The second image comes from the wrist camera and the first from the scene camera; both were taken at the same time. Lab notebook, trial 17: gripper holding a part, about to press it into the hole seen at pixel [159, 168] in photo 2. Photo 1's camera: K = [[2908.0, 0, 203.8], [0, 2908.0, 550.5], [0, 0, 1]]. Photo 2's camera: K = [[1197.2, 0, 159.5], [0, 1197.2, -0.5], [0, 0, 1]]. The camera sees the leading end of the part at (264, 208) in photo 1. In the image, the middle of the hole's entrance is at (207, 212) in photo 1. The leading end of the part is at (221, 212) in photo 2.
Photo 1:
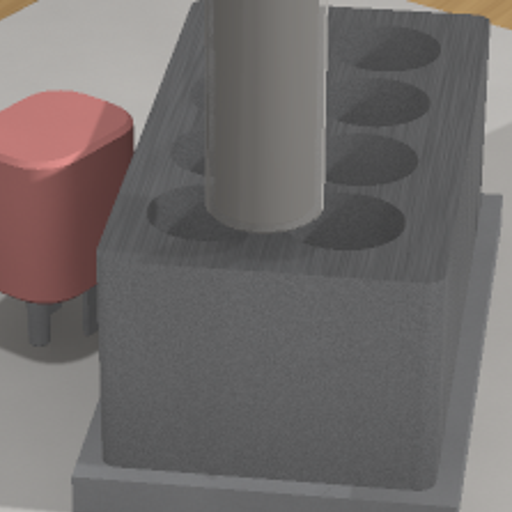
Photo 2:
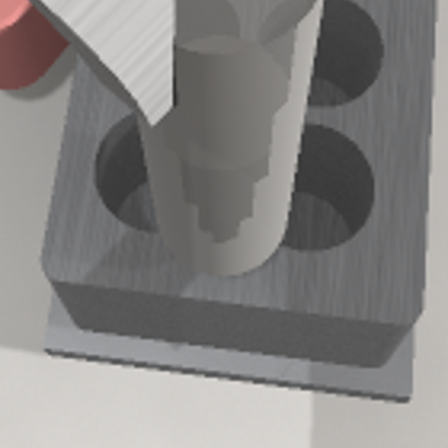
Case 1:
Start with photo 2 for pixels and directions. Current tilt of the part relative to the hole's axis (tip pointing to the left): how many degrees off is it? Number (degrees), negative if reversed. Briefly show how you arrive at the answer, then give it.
Tip at (221, 212)
50 mm back along its center line: (220, 106)
If it were straight, that would be at (220, 106)
The difference has a component of 0.0 px to the right
At about 7.63 px/mm, that's 0.0 / 7.63 = 0.0 mm
Its top leans asin(0.0 / 50) = 0° that way
So: 0
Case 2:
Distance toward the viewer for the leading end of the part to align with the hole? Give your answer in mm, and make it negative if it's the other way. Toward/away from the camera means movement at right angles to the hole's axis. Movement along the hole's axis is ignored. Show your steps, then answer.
Photo 2: tip at (221, 212), hole at (159, 168)
Photo 1: tip at (264, 208), hole at (207, 212)
Let g be the gap along the axis, d the offset away from photo 2's camera, and s the offset to the right in photo 2
s ≈ 10.1 mm
In photo 2 it looks -9.0 mm out along the axis: 0.31 g + 0.95 d - 0.07 s = -9.0
In photo 1 it looks 0.6 mm out along the axis: 0.89 g + 0.46 d + 0.03 s = 0.6
Solving: g = 5.8 mm, d = -10.6 mm
So: -10.6
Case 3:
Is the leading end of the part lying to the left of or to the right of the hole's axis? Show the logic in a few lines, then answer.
Tip at (221, 212), hole at (159, 168)
Gap along the axis ≈ 5.8 mm
Pushed straight in, it lands at (222, 221)
Its miss has a component of 57.6 px to the right
Scale that way ≈ 5.71 px/mm
Offset = 57.6 / 5.71 = 10.1 mm
So: right
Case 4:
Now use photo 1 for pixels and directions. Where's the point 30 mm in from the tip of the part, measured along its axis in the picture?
(265, 60)
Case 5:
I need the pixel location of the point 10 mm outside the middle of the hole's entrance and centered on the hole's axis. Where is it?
(206, 164)
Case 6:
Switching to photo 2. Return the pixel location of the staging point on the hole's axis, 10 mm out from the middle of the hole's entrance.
(156, 150)
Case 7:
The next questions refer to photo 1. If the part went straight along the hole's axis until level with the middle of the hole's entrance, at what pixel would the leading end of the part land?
(264, 236)
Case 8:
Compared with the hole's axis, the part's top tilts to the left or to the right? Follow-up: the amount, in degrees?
0 degrees
